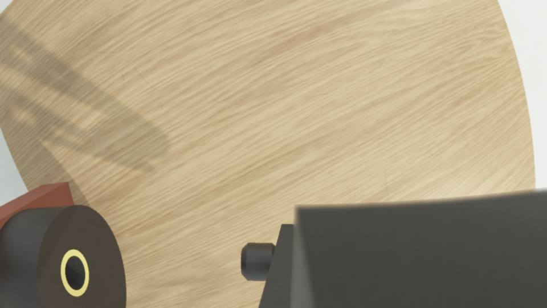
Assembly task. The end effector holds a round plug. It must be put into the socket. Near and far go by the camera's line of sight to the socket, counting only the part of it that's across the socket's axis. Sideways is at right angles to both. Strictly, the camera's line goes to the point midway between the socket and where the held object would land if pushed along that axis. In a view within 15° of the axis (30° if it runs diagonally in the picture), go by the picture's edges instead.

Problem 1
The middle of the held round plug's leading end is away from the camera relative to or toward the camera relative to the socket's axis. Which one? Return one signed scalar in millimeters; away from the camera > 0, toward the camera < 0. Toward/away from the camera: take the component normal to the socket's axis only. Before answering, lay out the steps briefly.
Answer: Leading end at x=242, y=261, socket at x=75, y=272
Gap along the axis ≈ 76.5 mm
Pushed straight in, it lands at x=80, y=268
Its miss has a component of 4.7 px away from the camera
Scale that way ≈ 1.27 px/mm
Offset = 4.7 / 1.27 = 3.7 mm
Final answer: 3.7
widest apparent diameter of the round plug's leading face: 27 px
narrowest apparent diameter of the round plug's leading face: 3 px
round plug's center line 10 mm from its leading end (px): x=267, y=261
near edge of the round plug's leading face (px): x=240, y=261
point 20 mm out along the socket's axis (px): x=111, y=274
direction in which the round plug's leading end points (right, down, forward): [-1.00, 0.00, 0.00]
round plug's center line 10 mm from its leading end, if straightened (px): x=267, y=258
